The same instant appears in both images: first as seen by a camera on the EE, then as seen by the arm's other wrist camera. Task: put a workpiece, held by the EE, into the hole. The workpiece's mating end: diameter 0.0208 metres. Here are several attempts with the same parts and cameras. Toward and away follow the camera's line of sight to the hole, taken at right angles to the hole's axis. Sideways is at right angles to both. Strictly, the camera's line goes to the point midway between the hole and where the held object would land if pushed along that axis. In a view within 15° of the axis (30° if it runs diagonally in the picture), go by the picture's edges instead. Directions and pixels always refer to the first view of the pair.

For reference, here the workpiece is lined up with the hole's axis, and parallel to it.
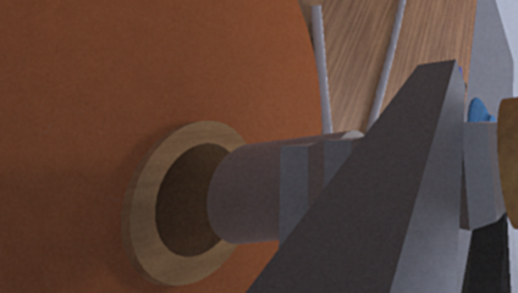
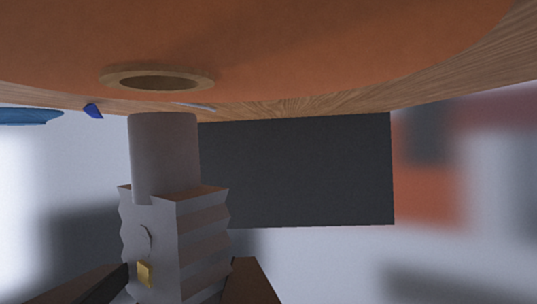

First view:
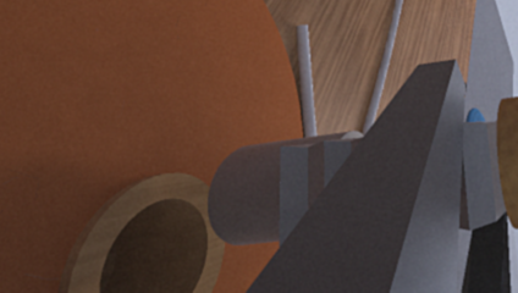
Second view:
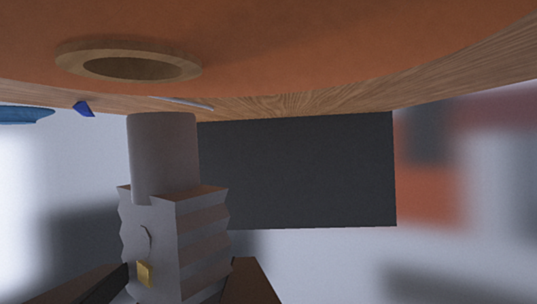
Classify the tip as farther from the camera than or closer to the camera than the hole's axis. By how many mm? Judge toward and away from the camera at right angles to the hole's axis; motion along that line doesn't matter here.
7.4 mm farther
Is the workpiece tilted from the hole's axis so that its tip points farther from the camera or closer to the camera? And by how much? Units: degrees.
0 deg
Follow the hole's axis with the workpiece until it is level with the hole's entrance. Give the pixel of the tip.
[199, 198]

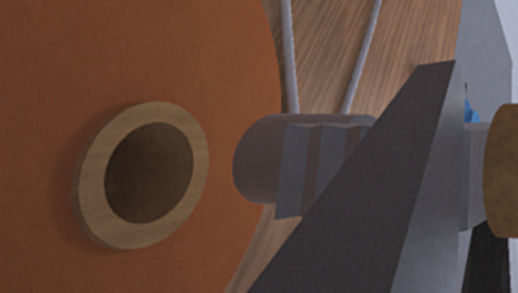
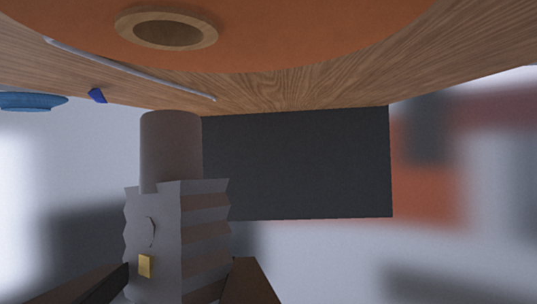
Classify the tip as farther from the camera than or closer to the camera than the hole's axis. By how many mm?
2.1 mm farther
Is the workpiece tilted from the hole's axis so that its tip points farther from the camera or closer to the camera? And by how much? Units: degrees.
9 deg farther
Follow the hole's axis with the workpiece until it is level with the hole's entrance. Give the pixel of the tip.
[161, 170]

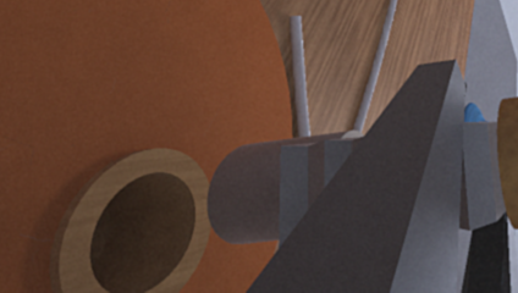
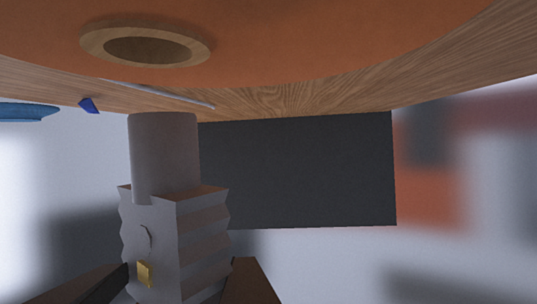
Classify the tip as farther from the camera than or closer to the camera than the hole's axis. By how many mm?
4.7 mm farther
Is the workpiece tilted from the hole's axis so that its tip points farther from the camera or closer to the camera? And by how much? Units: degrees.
0 deg
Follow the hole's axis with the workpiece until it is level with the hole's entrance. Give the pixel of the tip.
[173, 200]
